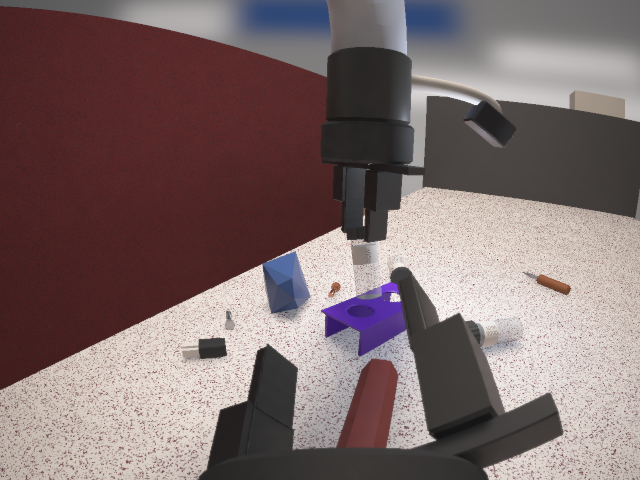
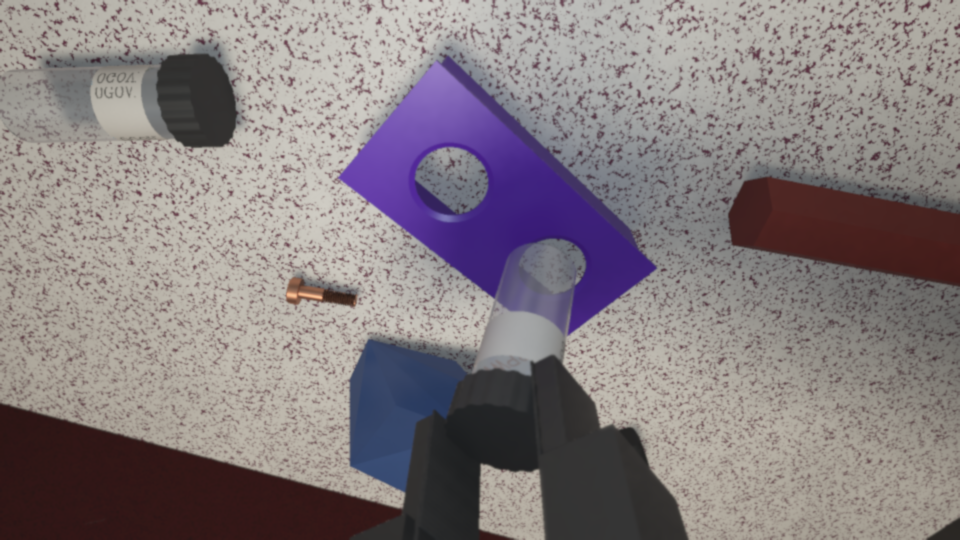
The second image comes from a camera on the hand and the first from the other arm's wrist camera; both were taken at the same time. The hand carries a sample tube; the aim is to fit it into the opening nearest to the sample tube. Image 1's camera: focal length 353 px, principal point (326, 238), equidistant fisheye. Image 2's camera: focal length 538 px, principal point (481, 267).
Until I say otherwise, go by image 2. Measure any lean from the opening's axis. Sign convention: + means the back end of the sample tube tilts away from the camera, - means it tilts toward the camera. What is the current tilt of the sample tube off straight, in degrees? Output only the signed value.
+7

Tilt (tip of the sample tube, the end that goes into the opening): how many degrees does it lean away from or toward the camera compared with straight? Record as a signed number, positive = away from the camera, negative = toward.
-7°

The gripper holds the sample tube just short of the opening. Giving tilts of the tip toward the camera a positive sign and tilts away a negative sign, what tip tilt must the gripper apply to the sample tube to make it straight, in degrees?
-7°

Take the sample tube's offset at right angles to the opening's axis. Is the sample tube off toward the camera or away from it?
toward

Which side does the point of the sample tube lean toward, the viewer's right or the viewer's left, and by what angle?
The viewer's right, 14°

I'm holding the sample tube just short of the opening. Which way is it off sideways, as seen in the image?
Left.

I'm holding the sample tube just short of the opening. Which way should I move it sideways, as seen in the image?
Right.

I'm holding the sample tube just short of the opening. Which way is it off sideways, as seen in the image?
Left.
